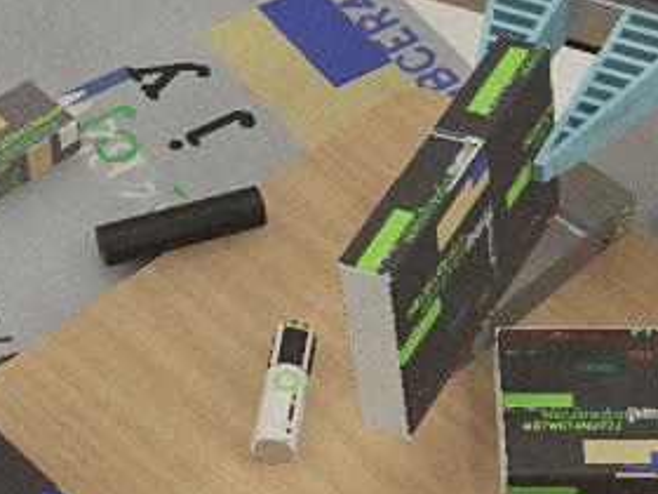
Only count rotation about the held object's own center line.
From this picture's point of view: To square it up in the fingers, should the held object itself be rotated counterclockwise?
No
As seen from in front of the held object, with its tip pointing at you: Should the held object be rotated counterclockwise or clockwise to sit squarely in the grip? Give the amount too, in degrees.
Clockwise, 4°
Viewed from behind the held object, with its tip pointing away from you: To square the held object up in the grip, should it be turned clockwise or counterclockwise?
Counterclockwise
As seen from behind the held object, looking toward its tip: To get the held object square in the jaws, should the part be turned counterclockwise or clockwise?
Counterclockwise
